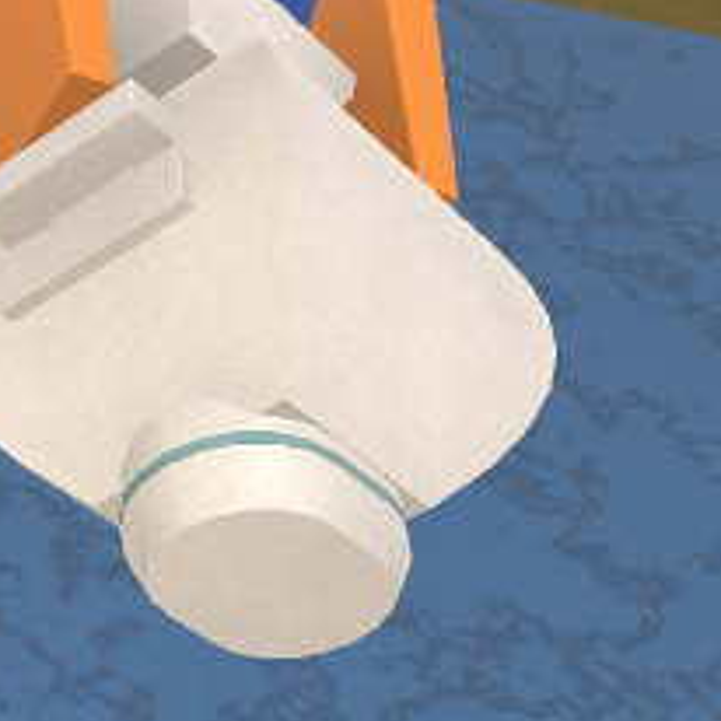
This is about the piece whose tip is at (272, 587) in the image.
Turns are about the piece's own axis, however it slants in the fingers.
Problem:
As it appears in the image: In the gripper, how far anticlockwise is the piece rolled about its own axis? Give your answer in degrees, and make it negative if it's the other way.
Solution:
-23
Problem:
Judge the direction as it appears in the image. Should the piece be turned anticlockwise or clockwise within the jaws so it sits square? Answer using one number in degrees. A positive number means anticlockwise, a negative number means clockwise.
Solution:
+23
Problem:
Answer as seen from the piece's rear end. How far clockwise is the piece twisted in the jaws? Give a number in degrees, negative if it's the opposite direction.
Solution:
-23
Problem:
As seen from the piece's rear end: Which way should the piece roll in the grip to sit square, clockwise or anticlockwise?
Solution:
Clockwise
